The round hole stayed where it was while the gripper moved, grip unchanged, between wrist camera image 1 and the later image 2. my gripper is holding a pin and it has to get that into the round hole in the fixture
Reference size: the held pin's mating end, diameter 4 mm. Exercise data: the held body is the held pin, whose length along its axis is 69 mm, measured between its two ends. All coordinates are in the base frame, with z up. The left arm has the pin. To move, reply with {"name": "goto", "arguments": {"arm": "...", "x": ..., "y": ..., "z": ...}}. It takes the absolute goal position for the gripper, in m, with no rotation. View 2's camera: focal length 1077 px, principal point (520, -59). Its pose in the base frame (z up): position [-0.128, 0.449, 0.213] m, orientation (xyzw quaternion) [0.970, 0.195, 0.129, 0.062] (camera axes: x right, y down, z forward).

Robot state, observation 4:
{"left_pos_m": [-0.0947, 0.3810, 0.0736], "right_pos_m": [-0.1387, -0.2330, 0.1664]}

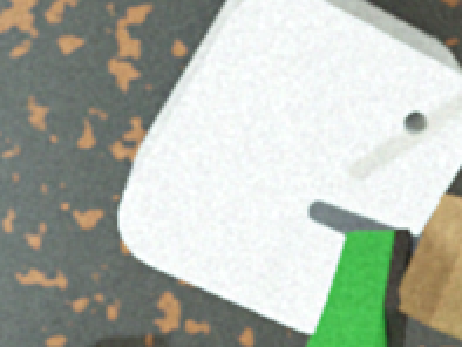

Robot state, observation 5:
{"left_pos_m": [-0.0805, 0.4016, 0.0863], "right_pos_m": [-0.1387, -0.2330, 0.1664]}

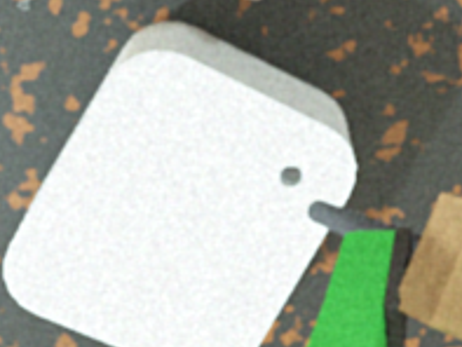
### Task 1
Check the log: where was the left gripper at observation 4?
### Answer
[-0.0947, 0.3810, 0.0736]
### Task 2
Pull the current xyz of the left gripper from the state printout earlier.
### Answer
[-0.0805, 0.4016, 0.0863]
